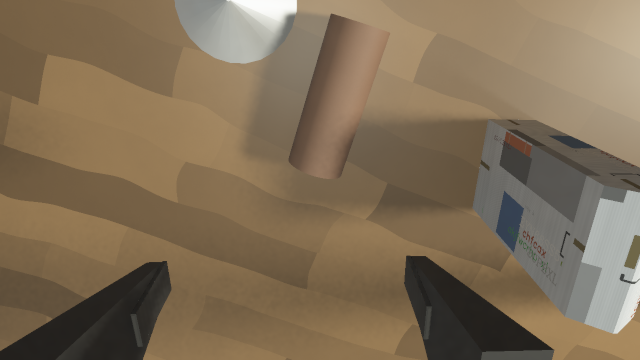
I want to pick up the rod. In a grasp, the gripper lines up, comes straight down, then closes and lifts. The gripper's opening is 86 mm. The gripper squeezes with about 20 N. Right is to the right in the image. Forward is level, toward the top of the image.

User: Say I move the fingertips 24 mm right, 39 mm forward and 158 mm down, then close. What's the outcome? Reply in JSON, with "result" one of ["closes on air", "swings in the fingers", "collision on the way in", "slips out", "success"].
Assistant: {"result": "success"}
